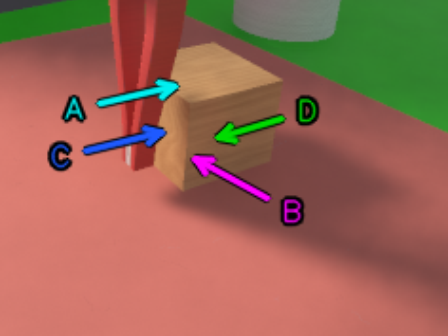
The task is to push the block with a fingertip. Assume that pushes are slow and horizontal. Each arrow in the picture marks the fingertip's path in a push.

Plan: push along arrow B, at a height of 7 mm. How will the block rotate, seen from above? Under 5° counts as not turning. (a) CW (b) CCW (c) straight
a
